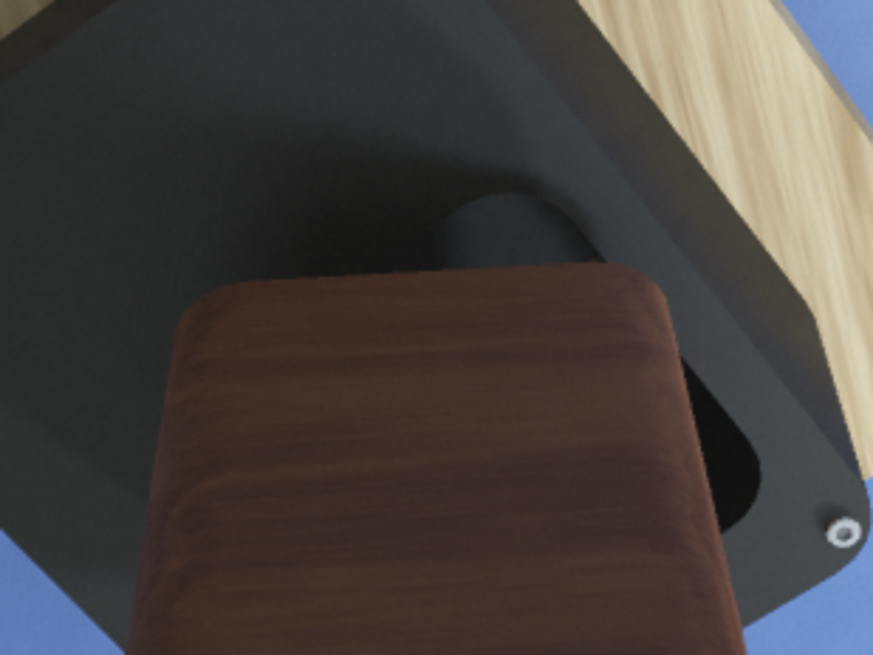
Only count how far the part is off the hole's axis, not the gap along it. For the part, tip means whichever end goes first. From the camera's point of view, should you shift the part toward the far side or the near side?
The far side

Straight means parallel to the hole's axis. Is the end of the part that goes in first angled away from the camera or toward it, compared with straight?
toward

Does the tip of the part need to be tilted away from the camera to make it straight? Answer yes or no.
yes

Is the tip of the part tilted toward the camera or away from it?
toward

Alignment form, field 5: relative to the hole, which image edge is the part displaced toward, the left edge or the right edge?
Left edge

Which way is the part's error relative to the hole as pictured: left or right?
Left

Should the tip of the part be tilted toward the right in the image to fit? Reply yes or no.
yes

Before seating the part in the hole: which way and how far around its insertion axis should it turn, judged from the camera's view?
counterclockwise 36°
